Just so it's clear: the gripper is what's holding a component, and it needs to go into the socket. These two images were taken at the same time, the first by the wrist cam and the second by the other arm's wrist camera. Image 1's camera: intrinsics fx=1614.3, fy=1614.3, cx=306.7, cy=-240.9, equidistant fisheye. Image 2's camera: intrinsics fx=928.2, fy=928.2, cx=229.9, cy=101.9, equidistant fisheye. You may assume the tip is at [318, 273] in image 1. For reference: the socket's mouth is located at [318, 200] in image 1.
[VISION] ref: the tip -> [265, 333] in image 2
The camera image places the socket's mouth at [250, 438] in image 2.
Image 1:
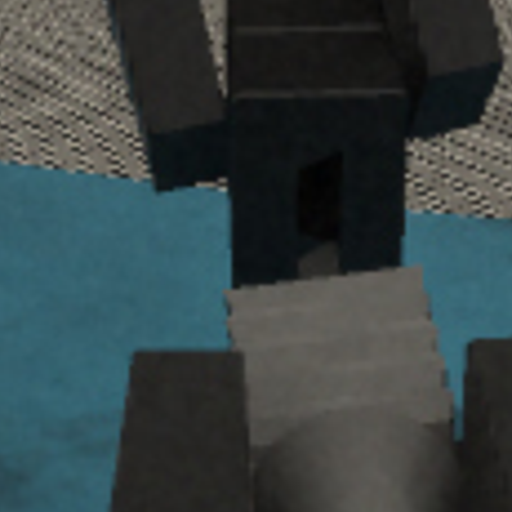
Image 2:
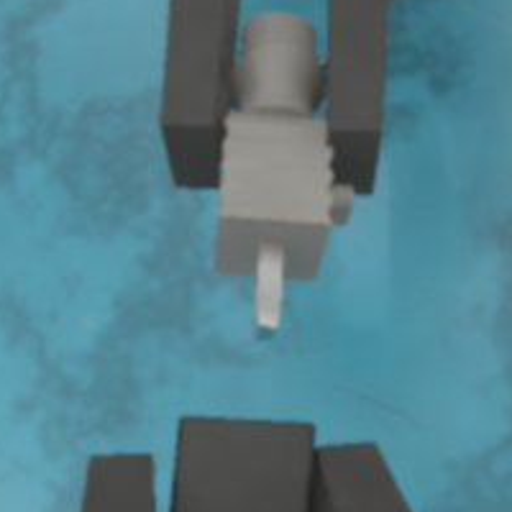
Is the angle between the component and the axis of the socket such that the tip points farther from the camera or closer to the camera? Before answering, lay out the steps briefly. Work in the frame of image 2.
Tip at [265, 333]
30 mm back along its center line: [274, 143]
If it were straight, that would be at [278, 137]
The difference has a component of 6.7 px farther from the camera
At about 3.45 px/mm, that's 6.7 / 3.45 = 1.9 mm
Its rear end leans asin(1.9 / 30) = 4° that way, so its tip points closer to the camera
Answer: Closer
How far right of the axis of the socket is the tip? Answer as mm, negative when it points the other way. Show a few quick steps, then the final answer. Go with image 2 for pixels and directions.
Tip at [265, 333], socket at [250, 438]
Gap along the axis ≈ 14.0 mm
Pushed straight in, it lands at [258, 437]
Its miss has a component of 7.7 px right
Scale that way ≈ 7.93 px/mm
Offset = 7.7 / 7.93 = 1.0 mm
Answer: 1.0
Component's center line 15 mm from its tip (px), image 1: [336, 387]
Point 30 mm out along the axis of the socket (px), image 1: [346, 394]
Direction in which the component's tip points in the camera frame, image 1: [-0.08, -0.31, 0.95]
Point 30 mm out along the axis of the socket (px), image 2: [265, 226]
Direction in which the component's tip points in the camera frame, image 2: [-0.06, 0.80, -0.59]
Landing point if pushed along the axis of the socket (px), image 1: [307, 192]
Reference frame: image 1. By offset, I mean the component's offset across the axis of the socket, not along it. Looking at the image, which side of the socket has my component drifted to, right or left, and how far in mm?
Left, 0.9 mm
